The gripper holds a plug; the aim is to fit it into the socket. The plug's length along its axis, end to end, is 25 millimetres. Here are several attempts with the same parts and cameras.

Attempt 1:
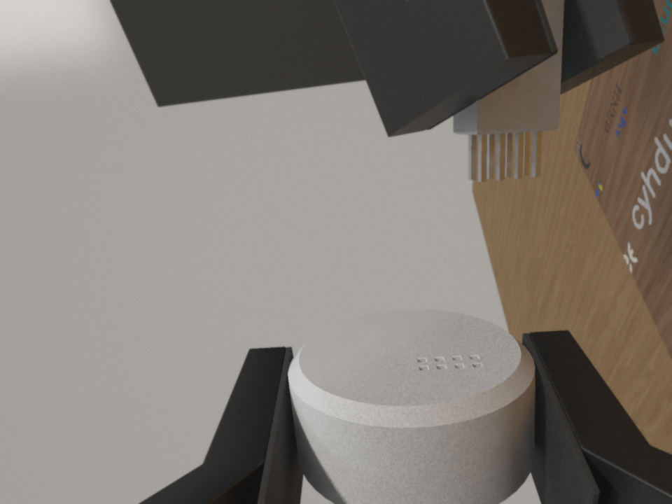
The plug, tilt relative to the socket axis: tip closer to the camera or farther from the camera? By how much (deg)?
Closer, 2°
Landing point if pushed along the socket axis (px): (506, 365)
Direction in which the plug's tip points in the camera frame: [0.05, 0.97, 0.23]
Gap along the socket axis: 26.4 mm

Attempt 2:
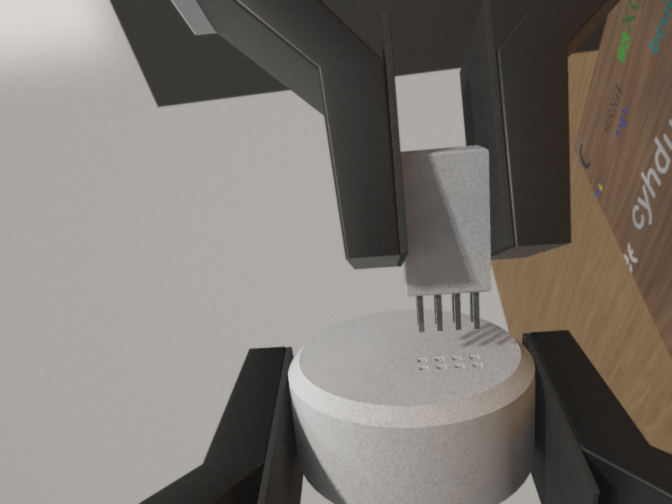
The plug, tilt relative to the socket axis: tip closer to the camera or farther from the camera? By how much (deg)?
0°
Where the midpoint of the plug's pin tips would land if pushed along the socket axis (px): (449, 362)
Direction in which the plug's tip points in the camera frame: [0.09, 0.96, 0.25]
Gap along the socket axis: 5.7 mm

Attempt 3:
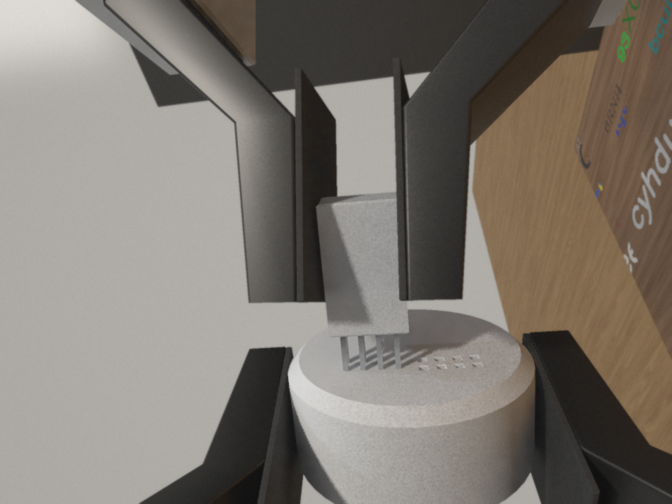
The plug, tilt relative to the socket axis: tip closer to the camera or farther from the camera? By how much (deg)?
0°
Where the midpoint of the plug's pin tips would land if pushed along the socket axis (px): (372, 365)
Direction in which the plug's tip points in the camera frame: [0.09, 0.96, 0.25]
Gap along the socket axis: 0.1 mm

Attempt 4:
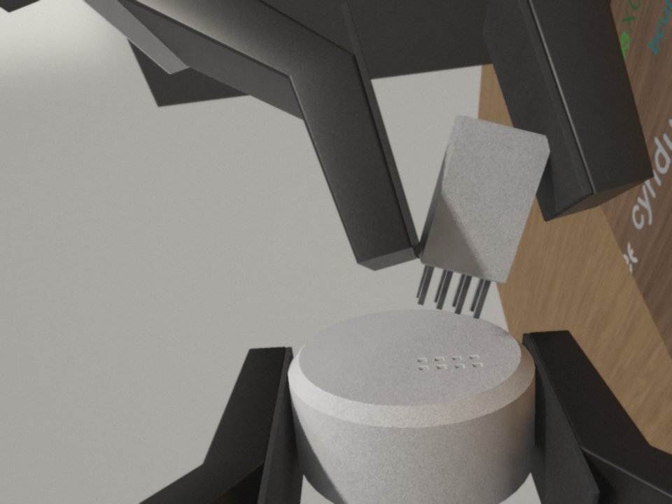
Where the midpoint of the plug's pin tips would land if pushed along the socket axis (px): (449, 371)
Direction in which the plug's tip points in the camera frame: [-0.23, 0.94, 0.26]
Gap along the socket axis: 9.5 mm

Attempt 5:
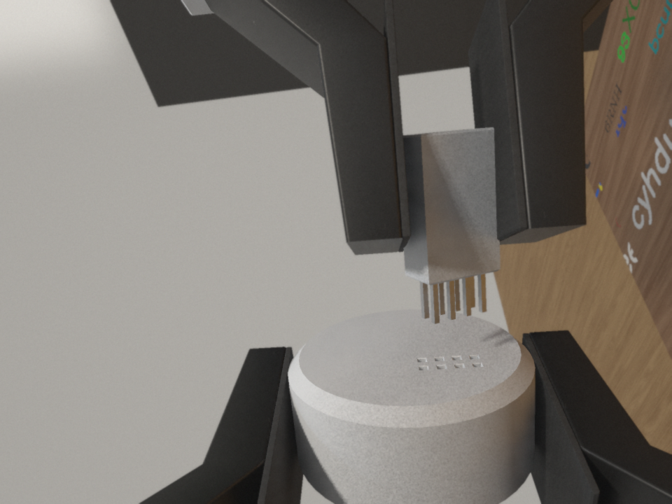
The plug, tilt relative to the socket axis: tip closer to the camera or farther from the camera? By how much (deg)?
Closer, 3°
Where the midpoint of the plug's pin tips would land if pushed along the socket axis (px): (456, 367)
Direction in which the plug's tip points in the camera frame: [0.09, 0.97, 0.21]
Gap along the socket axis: 8.1 mm
